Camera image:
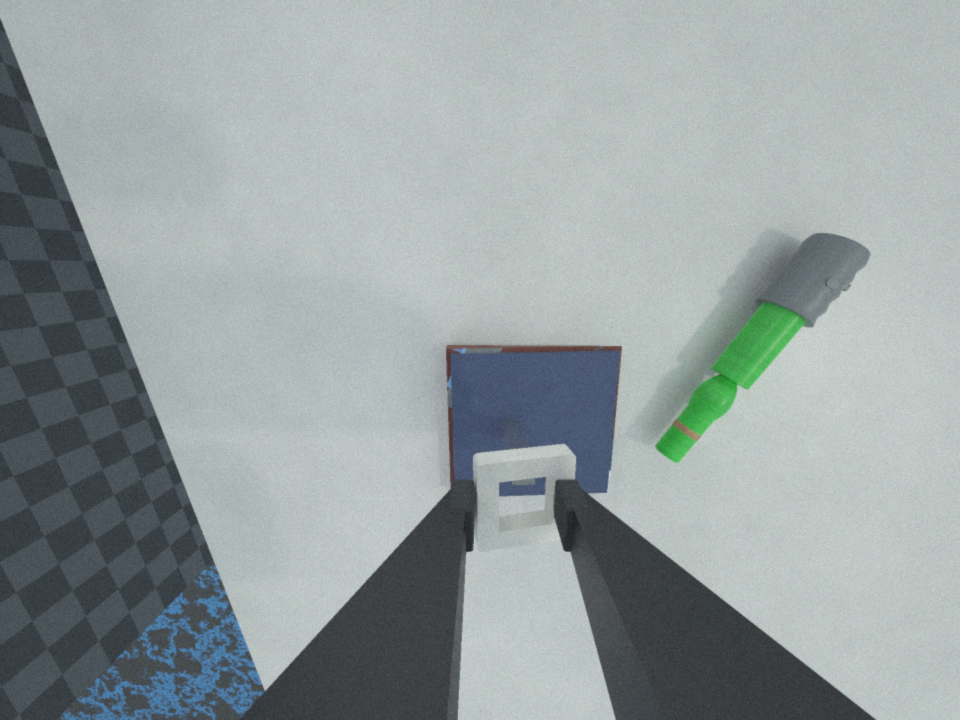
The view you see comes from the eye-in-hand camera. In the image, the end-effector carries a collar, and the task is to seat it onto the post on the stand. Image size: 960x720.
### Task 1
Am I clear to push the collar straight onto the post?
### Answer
Not yet. Swing the collar's back end 8.0° to the left and 3.2° nearer to the camera, pivoting on its leading end. Then guide it straight on.

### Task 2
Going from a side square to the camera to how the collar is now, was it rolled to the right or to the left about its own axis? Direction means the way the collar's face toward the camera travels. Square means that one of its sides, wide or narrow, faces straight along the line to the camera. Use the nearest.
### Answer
right

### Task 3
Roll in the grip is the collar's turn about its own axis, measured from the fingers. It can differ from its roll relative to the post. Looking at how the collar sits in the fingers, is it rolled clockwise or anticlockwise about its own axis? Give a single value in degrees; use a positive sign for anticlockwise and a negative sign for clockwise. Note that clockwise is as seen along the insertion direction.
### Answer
-0.1

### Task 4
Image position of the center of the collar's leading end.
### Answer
(519, 490)

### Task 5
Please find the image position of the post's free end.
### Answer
(523, 474)

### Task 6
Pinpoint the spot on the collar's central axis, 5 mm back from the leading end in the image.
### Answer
(524, 500)

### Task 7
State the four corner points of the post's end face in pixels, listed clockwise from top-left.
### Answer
(512, 464), (535, 463), (534, 484), (511, 485)

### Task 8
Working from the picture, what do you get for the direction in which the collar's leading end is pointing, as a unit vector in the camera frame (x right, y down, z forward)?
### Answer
[-0.19, -0.26, 0.95]

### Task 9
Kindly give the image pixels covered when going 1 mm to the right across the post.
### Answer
3.0

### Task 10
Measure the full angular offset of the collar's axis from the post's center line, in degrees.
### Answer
8.6°
